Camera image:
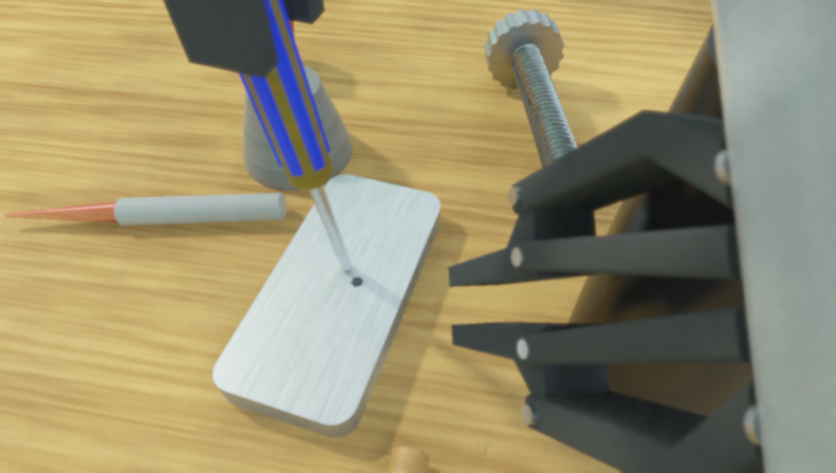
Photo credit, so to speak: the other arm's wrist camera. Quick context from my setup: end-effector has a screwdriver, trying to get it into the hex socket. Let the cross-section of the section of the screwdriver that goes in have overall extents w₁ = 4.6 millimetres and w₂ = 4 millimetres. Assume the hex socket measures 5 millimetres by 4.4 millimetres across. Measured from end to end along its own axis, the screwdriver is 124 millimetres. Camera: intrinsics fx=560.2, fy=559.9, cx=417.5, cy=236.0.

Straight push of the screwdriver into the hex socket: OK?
No. Tilt the screwdriver's upper end 5° to the right and 4° further from the camera, pivoting on its bottom. Move the screwdriver 0.28 cm to the right and 0.70 cm nearer to the camera. Then push it straight in.

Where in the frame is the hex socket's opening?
(356, 281)

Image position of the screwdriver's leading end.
(346, 266)

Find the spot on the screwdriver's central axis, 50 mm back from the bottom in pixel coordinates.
(312, 176)

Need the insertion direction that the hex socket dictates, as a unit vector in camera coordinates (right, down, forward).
[0.02, 0.64, 0.77]

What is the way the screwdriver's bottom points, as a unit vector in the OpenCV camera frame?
[0.09, 0.57, 0.82]

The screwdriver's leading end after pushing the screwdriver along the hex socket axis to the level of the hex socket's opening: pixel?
(346, 268)

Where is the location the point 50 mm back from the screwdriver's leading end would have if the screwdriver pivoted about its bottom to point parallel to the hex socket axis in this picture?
(326, 165)
